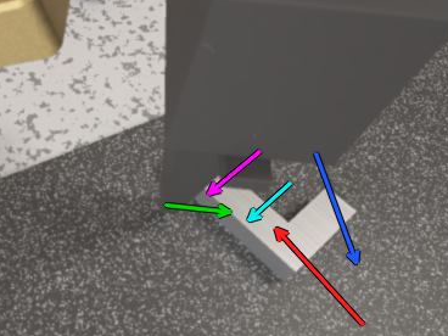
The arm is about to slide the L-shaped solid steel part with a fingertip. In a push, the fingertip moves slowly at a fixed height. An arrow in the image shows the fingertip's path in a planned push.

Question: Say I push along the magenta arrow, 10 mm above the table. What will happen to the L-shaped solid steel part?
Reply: It slides, and turns counterclockwise by about 25° (seen from above).
